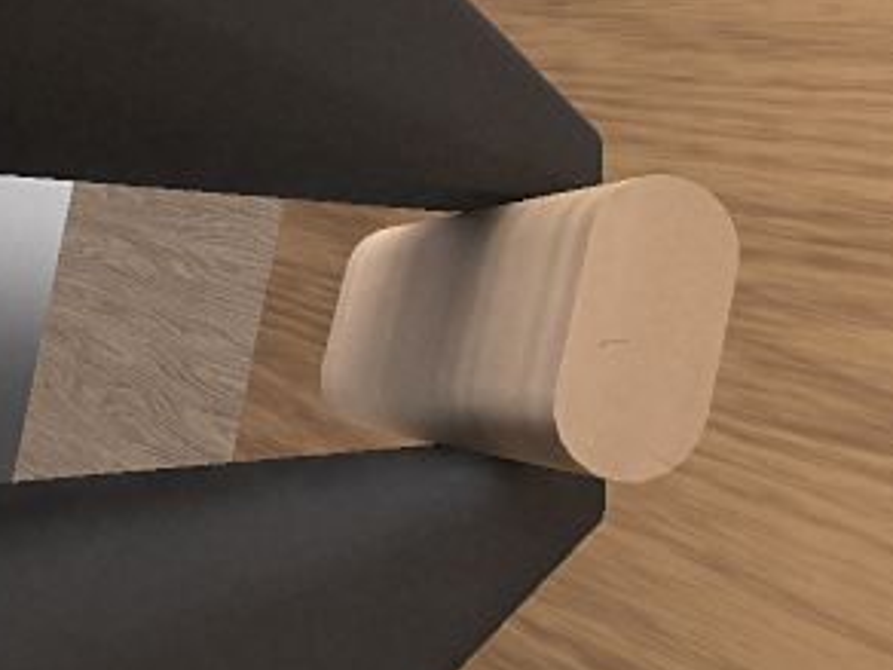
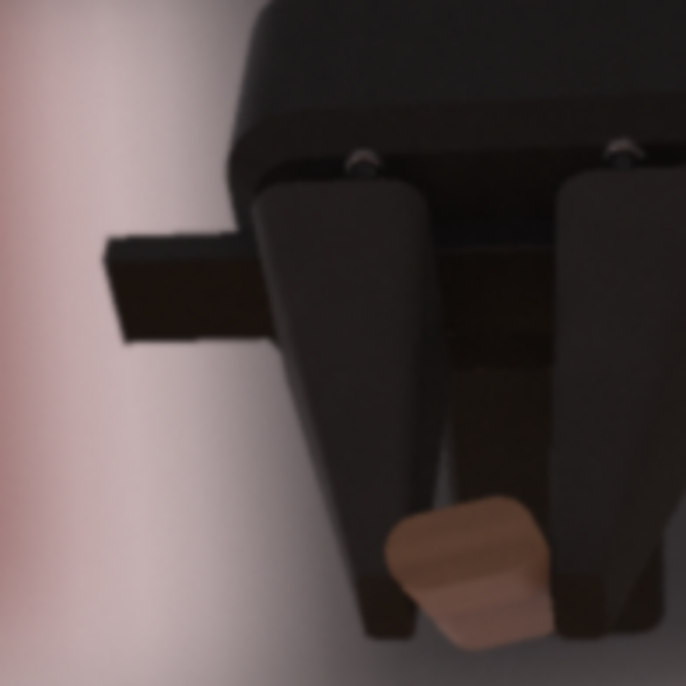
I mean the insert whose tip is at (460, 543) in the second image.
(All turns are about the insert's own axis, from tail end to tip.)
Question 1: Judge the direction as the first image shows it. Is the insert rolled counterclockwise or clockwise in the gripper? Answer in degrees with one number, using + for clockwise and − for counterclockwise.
12.8
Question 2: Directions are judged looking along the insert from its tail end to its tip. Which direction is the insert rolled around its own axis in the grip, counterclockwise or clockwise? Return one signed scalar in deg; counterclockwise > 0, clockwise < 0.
-12.8
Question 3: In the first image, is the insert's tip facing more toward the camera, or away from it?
away
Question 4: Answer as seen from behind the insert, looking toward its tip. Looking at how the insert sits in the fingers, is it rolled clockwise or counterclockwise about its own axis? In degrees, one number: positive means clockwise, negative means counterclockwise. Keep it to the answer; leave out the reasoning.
12.8
